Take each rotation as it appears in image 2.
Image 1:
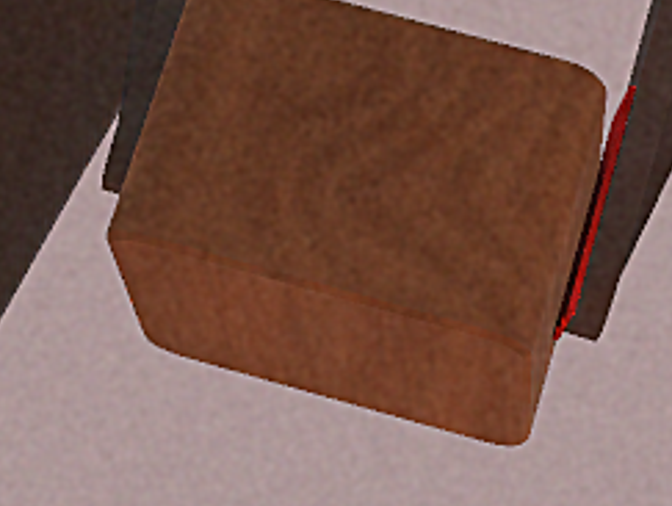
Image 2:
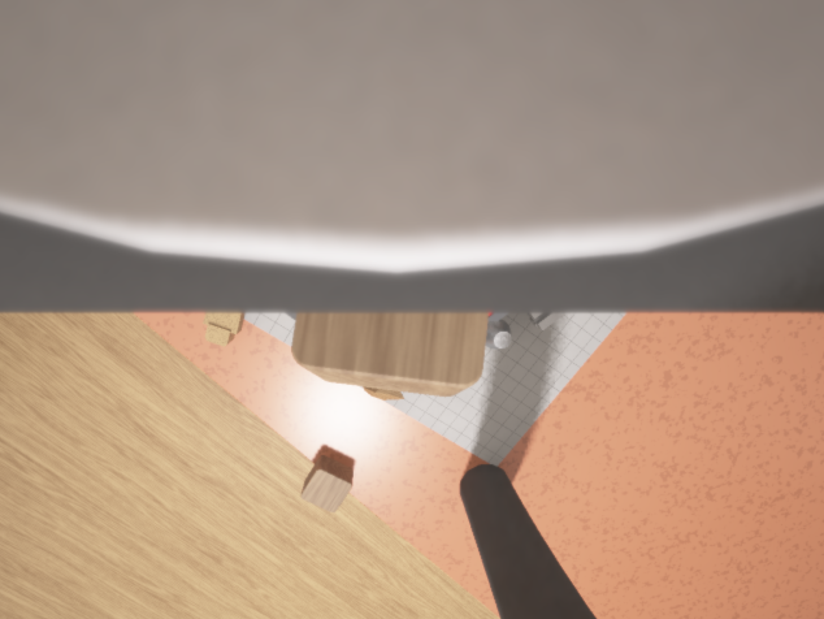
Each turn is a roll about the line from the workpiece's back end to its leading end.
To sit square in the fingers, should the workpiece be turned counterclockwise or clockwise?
counterclockwise
